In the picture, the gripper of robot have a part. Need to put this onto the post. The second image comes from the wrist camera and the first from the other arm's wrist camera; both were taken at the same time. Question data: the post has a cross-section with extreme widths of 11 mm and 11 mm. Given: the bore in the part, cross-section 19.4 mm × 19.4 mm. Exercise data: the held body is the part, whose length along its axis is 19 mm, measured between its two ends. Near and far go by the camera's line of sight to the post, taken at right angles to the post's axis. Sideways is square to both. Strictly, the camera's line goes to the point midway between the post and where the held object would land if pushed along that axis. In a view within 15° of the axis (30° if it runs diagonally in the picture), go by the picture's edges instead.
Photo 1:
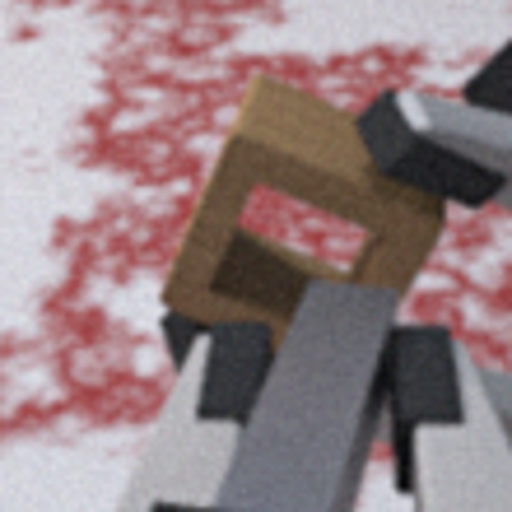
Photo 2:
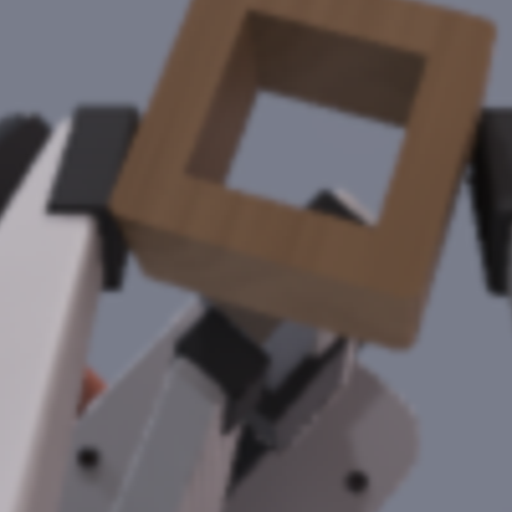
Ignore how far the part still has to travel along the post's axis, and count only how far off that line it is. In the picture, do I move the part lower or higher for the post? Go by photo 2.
Move it lower in the picture.

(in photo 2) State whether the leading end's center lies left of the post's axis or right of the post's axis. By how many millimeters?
right, 7 mm

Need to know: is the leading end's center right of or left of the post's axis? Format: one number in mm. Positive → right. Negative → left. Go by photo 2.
7

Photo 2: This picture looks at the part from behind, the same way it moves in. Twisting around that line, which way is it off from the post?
Counterclockwise.

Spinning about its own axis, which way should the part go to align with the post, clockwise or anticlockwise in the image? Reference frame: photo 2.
It should go clockwise.

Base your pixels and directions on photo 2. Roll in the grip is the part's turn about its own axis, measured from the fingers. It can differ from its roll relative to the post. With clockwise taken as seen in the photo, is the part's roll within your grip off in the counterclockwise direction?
No

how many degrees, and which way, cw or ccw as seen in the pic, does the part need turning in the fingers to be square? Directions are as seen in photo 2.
17° ccw

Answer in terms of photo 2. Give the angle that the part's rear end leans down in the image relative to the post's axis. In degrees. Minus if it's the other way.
-8

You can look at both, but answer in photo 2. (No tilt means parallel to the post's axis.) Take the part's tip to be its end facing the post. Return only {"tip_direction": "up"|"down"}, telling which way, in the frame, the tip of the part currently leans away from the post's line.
{"tip_direction": "down"}

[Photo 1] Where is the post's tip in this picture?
[353, 323]

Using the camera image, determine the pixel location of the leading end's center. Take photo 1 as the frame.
[295, 266]

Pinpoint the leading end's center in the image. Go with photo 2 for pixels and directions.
[314, 187]

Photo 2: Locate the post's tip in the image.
[257, 282]

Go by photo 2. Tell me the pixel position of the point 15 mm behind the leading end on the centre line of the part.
[309, 129]

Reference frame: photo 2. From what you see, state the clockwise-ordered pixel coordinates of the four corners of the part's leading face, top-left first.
[228, 35], [485, 102], [411, 356], [135, 275]

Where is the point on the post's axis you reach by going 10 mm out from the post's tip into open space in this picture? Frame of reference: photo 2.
[254, 265]

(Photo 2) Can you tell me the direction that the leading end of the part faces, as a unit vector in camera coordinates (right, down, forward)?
[0.01, 0.45, 0.89]

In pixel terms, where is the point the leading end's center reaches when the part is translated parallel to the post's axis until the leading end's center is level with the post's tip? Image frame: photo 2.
[313, 217]

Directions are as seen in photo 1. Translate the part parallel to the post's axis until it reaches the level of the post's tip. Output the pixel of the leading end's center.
[272, 314]

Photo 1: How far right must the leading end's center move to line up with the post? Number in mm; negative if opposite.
10

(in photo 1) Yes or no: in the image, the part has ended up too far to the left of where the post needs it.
Yes
